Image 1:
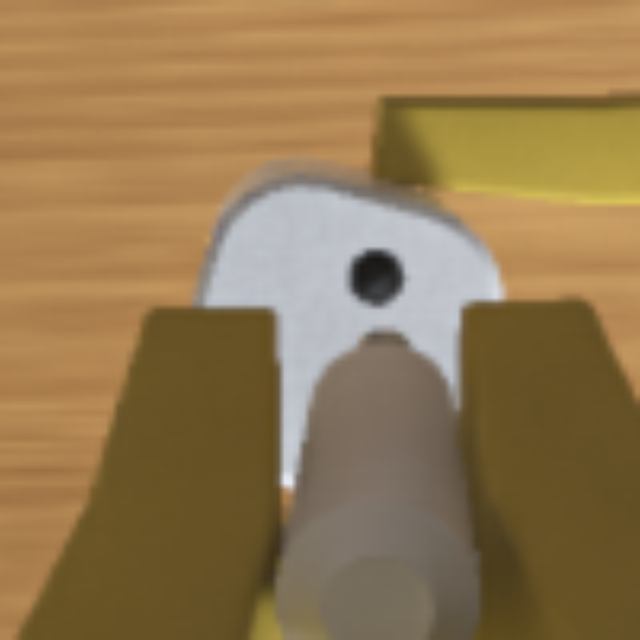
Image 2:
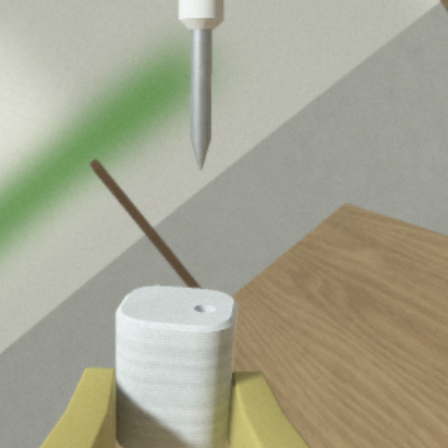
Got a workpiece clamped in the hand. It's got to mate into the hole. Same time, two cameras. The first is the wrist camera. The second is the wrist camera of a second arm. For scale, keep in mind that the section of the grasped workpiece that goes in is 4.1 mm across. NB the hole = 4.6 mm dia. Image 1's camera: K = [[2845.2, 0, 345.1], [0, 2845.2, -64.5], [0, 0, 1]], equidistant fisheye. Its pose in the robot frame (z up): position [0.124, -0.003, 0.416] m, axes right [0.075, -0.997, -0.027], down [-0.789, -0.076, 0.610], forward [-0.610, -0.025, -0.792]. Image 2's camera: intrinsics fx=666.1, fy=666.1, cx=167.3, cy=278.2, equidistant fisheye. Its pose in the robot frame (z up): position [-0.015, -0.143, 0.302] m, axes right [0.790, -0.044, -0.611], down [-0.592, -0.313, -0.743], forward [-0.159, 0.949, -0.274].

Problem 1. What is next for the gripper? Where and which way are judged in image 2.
Swing the workpiece's rear end 2° toward the camera, pivoting on its tip. Move the workpiece 2.2 mm right. Then slide it straight in.
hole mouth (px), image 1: (376, 277)
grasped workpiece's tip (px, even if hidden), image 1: (384, 345)
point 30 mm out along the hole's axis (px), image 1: (392, 316)
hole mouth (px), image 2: (204, 308)
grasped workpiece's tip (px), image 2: (200, 169)
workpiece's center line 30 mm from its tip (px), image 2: (201, 18)
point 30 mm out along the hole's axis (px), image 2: (211, 166)
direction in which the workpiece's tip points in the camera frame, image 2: [0.00, 0.96, 0.27]
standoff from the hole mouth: 29.2 mm
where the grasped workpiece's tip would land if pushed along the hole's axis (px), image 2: (194, 308)
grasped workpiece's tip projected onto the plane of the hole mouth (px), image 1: (369, 304)
